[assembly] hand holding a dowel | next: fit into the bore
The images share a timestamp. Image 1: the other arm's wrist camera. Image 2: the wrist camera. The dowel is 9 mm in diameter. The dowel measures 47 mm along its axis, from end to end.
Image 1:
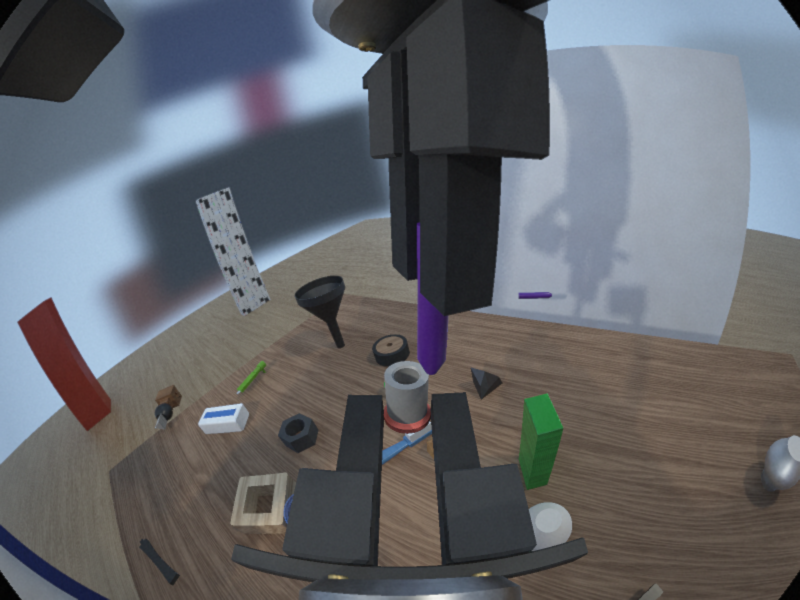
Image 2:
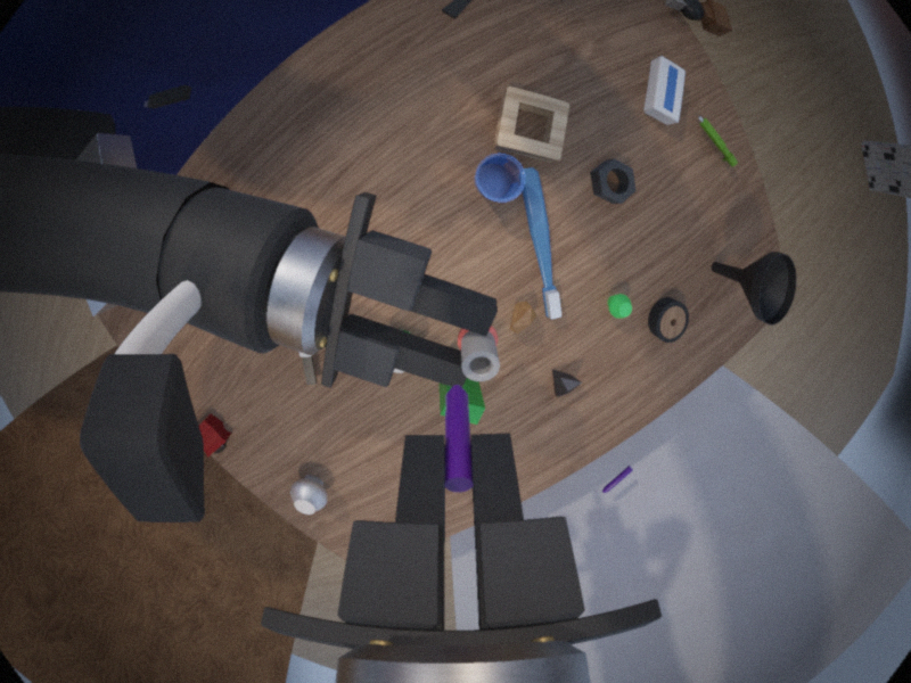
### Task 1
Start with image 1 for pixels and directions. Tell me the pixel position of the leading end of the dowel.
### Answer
x=431, y=371
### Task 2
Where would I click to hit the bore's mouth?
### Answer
x=406, y=374
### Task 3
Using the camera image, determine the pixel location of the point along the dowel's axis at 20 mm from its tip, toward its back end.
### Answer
x=433, y=317
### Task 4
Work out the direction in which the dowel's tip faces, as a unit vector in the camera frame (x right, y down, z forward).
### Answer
[0.03, 0.90, 0.44]
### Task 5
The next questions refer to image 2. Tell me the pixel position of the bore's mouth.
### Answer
x=480, y=366
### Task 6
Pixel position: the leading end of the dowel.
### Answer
x=456, y=388
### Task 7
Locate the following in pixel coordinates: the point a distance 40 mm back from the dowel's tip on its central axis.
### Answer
x=458, y=467
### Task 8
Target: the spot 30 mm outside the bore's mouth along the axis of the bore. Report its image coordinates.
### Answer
x=486, y=417
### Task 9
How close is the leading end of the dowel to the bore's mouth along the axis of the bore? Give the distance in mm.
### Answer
8 mm
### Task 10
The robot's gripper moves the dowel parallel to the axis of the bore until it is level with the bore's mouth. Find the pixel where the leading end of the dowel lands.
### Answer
x=456, y=376
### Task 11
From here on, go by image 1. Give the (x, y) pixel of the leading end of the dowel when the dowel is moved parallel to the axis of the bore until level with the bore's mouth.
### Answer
x=430, y=389
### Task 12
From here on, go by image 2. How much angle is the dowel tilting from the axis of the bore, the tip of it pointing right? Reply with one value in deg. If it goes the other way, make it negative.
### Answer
0.0
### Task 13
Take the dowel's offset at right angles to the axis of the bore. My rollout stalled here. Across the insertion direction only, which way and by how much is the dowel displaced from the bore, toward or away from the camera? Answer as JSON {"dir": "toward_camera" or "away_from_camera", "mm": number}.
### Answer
{"dir": "away_from_camera", "mm": 4}
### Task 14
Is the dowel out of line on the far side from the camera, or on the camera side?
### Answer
On the far side from the camera, 4 mm.
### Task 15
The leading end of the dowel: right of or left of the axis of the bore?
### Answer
left
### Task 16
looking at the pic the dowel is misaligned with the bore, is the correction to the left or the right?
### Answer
to the right
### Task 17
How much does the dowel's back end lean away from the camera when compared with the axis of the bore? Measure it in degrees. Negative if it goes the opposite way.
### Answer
0.0
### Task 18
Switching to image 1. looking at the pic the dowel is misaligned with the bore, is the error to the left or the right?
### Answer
to the right
